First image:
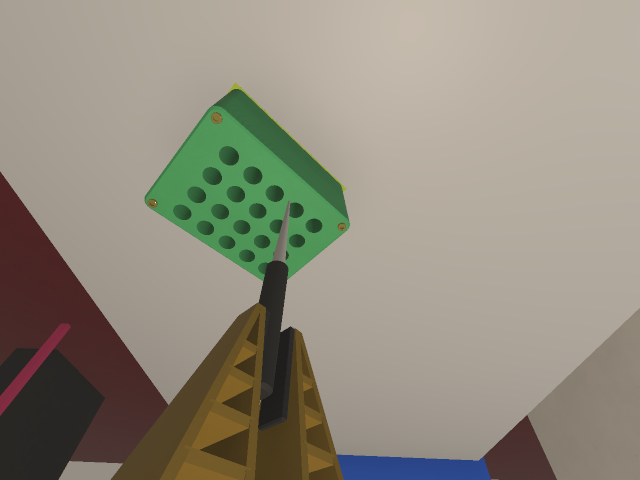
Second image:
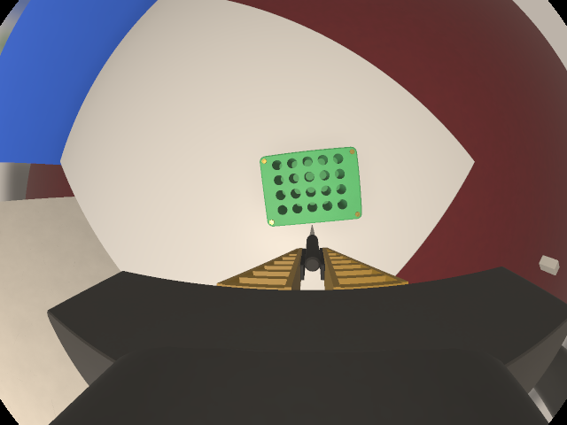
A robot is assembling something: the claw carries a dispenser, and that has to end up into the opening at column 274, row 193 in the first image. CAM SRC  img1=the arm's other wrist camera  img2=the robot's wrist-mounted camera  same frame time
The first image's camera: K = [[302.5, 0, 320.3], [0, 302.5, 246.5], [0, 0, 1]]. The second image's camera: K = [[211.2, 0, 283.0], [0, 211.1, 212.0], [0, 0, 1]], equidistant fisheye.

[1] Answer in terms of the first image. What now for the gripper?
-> Shift the dispenser 8 mm left and 10 mm farther from the camera. Then guide it straight in.
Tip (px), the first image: x=289, y=201
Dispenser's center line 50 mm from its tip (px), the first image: x=277, y=266
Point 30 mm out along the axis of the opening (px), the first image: x=269, y=219
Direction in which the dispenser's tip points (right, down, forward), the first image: [0.00, -0.60, 0.80]
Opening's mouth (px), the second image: x=312, y=207
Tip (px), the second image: x=312, y=225
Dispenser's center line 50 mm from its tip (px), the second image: x=312, y=239
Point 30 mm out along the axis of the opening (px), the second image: x=312, y=212
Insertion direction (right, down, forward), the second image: [0.13, -0.18, 0.97]
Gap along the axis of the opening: 26 mm
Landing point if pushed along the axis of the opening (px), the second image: x=312, y=219
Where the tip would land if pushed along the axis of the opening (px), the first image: x=291, y=180
